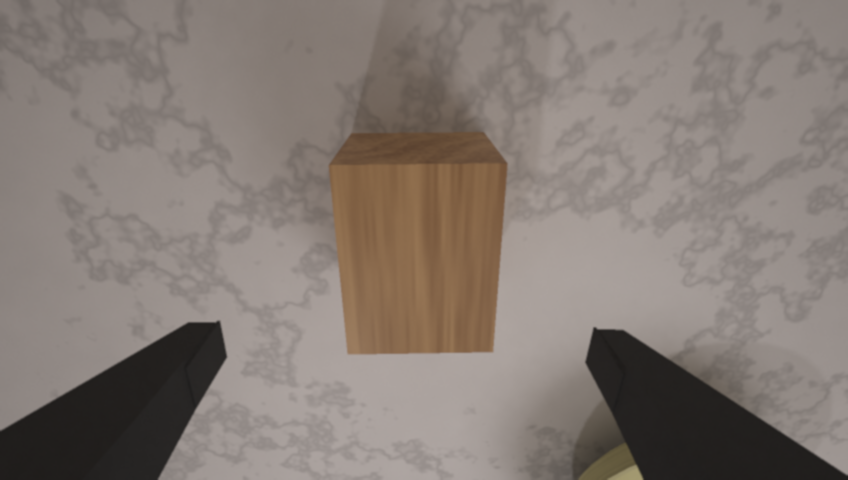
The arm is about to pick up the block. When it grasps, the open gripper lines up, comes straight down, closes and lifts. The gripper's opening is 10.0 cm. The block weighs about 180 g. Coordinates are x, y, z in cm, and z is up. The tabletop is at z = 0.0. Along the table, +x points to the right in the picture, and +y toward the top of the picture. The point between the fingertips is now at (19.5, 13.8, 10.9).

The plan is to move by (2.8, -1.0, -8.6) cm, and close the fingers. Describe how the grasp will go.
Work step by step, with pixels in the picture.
Open fingertips: (365, 239) and (578, 244)
Their height above the table: 2.3 cm
Way in: a finger hits the block at (354, 262).
Answer: A finger hits the block on the way in.

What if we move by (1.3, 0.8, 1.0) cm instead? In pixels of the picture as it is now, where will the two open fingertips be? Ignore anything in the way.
(255, 335) and (659, 342)

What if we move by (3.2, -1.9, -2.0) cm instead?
(356, 346) and (652, 350)

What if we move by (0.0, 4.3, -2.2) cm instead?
(226, 161) and (584, 172)

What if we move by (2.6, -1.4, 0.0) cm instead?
(323, 376) and (668, 381)
